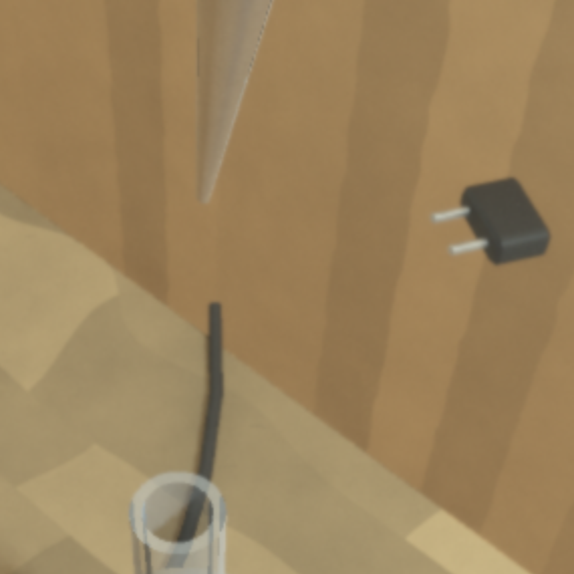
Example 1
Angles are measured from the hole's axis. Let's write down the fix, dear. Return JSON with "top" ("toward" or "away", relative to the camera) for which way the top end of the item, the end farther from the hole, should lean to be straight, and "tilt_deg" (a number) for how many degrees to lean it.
{"top": "away", "tilt_deg": 10}

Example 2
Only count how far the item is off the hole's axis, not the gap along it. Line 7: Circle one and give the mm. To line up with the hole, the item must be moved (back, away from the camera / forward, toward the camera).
Forward, toward the camera, 2.0 mm

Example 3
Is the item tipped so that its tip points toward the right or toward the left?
Its tip points toward the left.

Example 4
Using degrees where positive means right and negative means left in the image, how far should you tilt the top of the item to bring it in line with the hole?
-5°

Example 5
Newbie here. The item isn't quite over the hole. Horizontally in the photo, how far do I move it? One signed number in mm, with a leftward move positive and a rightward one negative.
+3.8 mm

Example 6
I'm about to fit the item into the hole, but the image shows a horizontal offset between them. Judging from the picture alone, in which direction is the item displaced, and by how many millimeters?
Right, 3.8 mm.

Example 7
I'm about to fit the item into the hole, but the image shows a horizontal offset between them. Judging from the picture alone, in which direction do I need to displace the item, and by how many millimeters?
Left, 3.8 mm.
